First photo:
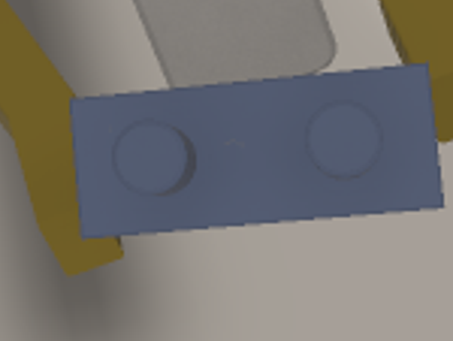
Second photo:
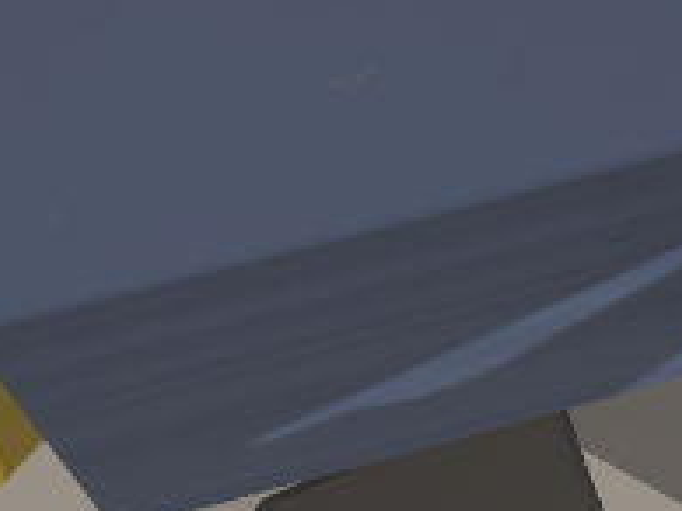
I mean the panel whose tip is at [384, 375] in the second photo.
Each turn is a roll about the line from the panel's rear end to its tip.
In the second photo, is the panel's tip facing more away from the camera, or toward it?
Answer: away
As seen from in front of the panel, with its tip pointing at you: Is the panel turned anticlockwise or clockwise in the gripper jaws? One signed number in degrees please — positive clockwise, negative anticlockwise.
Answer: 15
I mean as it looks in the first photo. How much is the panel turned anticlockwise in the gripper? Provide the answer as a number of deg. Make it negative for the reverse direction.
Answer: -15
